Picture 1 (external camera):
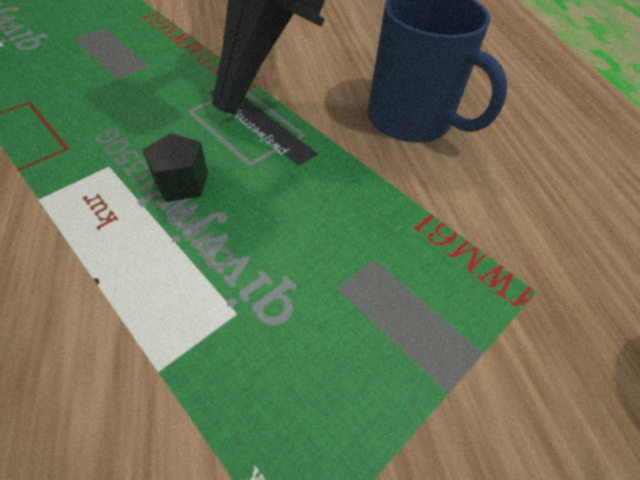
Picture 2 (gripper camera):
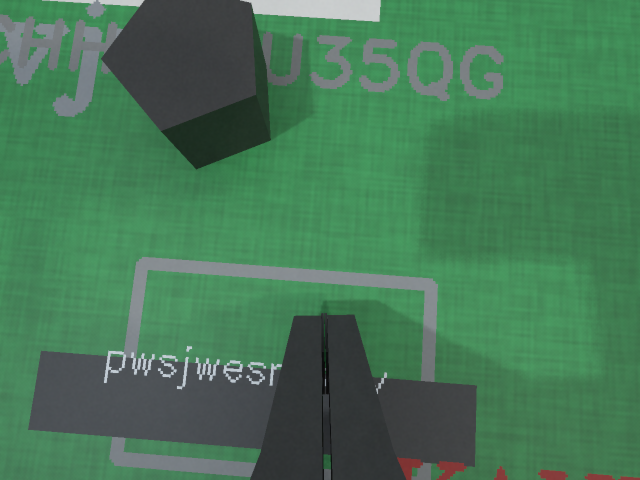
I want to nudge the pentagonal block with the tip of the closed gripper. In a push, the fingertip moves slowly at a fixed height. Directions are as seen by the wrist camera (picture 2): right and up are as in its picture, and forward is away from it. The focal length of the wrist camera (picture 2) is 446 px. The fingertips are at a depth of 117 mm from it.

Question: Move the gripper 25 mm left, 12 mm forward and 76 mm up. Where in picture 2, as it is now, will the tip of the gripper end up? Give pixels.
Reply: (236, 62)

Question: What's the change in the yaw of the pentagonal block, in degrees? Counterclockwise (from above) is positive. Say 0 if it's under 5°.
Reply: 39
